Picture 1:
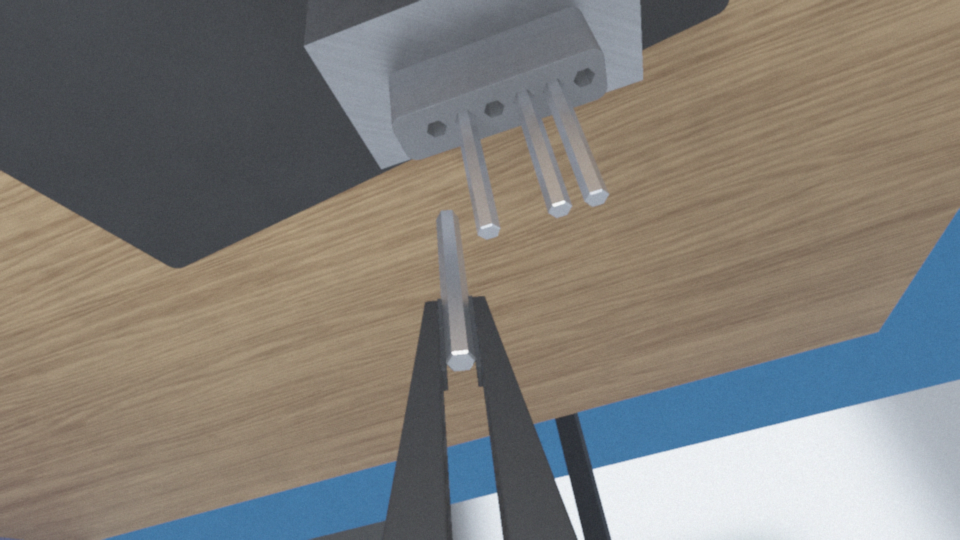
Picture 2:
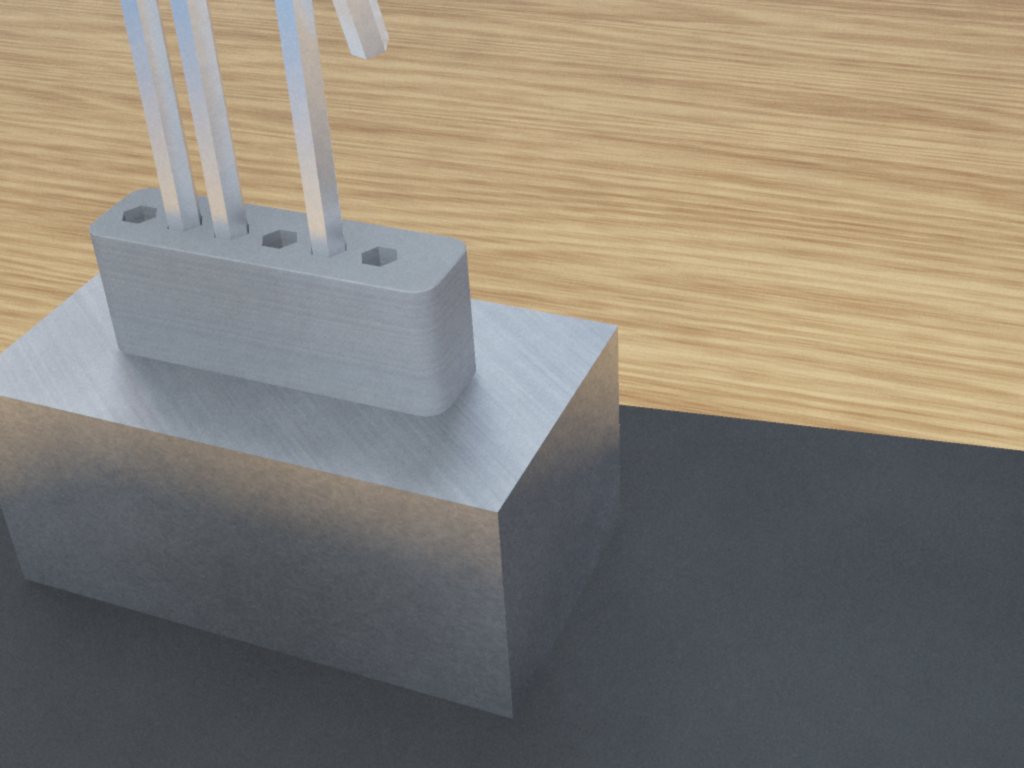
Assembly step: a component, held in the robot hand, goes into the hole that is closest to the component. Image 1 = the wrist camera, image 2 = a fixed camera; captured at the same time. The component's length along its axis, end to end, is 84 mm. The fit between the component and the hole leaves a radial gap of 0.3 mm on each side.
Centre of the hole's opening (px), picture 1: [436, 129]
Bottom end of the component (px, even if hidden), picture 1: [447, 218]
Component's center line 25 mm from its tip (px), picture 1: [450, 251]
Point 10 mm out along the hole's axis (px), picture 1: [438, 142]
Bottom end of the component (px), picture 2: [371, 48]
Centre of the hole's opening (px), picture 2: [379, 256]
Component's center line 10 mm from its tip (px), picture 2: [359, 13]
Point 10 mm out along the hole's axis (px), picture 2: [375, 221]
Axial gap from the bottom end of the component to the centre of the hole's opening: 54.5 mm
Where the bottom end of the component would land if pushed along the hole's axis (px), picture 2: [393, 251]
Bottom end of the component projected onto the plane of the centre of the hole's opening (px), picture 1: [434, 136]
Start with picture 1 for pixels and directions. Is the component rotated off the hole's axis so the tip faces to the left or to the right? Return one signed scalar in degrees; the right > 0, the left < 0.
+2
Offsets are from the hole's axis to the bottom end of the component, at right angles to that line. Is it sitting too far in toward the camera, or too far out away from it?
Too far out away from it
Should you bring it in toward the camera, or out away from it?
In toward the camera
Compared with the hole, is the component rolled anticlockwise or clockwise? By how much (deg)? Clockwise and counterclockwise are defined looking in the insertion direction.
16 degrees clockwise
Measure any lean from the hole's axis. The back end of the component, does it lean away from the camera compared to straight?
No
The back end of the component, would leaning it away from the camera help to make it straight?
Yes
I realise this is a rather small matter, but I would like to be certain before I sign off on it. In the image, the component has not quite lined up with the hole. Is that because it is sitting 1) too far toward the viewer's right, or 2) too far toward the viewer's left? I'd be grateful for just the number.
2
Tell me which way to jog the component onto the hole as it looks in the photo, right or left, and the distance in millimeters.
Right, 1.5 millimeters
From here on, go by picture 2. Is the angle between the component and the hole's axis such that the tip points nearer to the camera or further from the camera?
Further
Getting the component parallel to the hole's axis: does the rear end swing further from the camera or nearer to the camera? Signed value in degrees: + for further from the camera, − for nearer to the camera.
+13
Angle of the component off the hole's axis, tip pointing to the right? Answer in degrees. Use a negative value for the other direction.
+10
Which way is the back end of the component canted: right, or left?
It's canted left.
